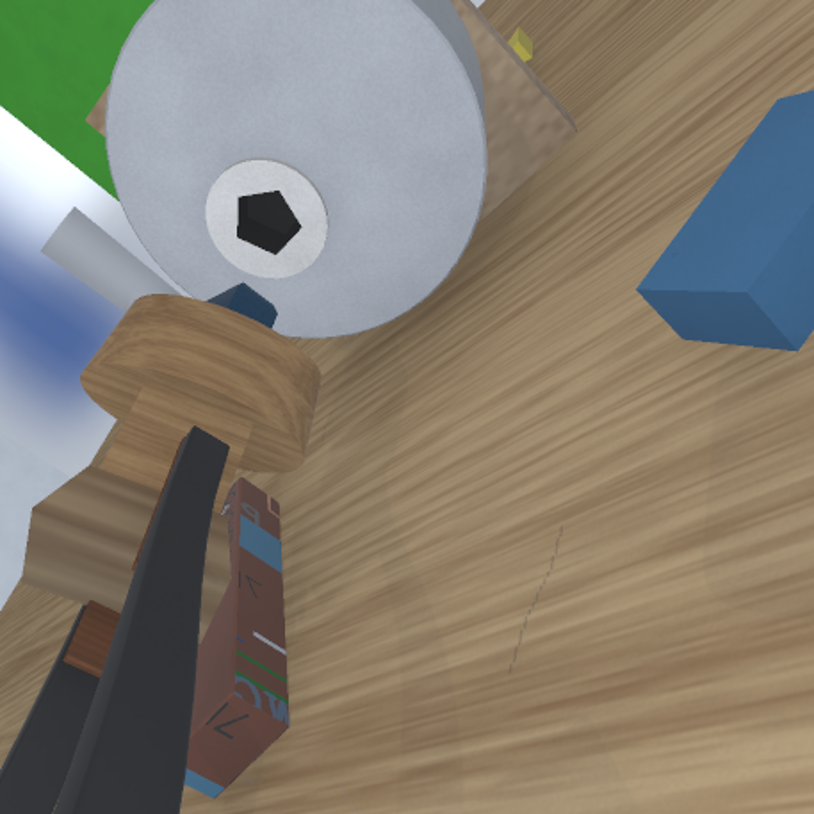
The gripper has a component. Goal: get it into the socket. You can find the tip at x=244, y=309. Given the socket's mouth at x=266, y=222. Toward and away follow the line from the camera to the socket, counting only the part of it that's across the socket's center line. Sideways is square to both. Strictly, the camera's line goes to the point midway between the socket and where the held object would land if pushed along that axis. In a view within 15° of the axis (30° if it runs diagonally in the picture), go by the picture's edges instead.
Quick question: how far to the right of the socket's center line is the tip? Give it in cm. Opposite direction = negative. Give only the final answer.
+0.3

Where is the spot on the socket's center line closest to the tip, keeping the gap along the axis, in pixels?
x=232, y=298

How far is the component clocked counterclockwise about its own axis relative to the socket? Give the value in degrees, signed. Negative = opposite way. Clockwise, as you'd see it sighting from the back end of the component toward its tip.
+20

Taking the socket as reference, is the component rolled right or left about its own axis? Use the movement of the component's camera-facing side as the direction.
left

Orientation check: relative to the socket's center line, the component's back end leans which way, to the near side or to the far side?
far side

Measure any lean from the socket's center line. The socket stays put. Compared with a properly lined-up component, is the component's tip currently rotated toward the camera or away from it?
The tip is rotated 7° toward the camera.

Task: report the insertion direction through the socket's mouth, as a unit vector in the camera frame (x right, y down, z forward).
[0.07, -0.64, 0.76]

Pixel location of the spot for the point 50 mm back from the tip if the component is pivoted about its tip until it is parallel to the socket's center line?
x=189, y=444

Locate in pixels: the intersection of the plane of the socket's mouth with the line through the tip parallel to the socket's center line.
x=276, y=231

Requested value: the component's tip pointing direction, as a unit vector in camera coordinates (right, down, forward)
[0.14, -0.71, 0.69]

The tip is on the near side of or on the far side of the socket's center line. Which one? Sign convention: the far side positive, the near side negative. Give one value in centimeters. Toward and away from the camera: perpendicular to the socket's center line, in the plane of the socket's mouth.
+0.1

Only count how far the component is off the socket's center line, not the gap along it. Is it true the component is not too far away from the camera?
No

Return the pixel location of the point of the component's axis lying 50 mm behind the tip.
x=175, y=464
